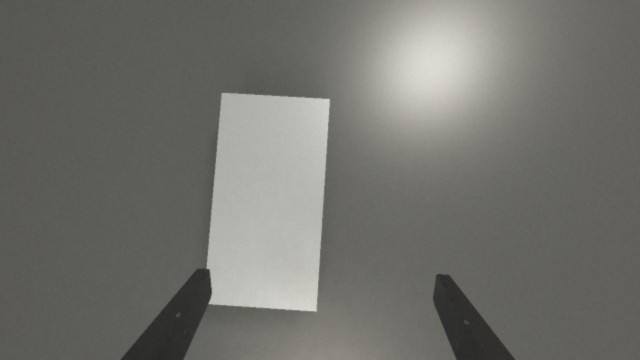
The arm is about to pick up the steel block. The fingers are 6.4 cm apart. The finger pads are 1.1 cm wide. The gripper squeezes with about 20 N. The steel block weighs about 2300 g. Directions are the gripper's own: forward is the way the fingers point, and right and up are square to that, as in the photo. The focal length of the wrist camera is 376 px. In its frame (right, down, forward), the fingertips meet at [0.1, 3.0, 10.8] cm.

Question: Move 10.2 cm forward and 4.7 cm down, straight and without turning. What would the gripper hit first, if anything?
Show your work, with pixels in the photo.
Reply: Path of the gripper's tip: [322, 284] to [323, 246]
Height above the table: 13.8 cm to 2.6 cm
After 9.6 cm, a finger hits the steel block at [263, 254].
Answer: The steel block
